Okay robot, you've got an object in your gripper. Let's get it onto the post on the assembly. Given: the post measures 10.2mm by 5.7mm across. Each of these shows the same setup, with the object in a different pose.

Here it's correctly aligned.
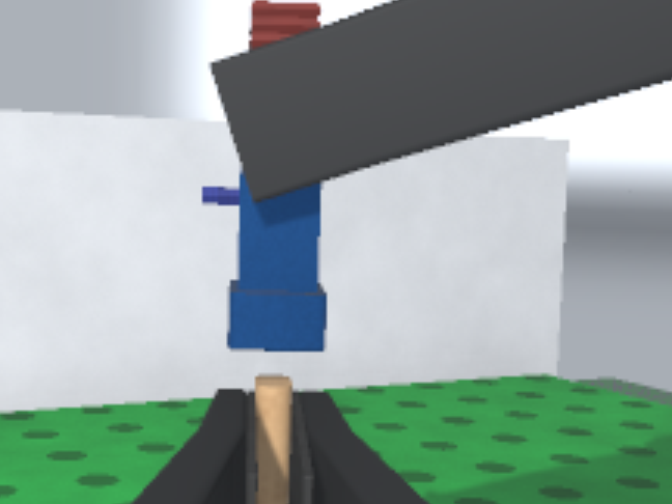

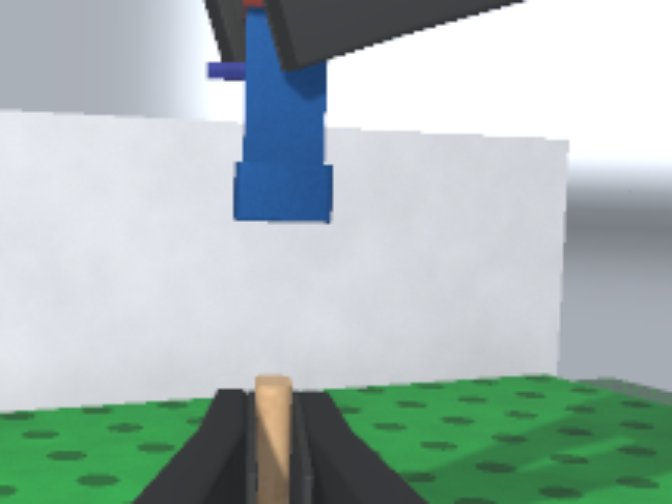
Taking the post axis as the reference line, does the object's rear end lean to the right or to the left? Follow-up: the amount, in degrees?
0°
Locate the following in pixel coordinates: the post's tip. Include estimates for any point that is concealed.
[273, 380]

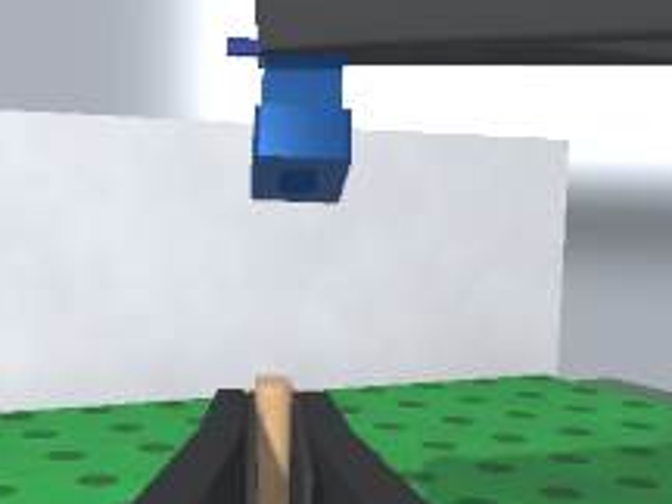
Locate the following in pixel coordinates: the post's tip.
[273, 380]

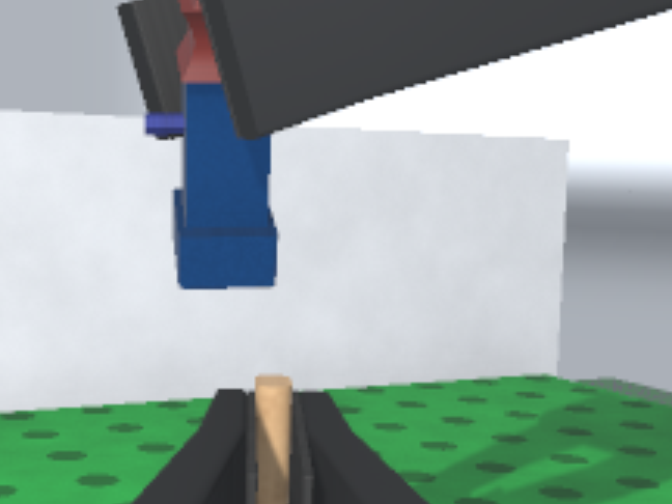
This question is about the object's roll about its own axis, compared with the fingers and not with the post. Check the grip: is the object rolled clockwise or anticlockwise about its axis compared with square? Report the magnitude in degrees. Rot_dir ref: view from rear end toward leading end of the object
Clockwise, 25°
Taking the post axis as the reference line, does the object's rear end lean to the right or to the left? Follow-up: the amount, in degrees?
0°
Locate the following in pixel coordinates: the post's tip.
[273, 380]
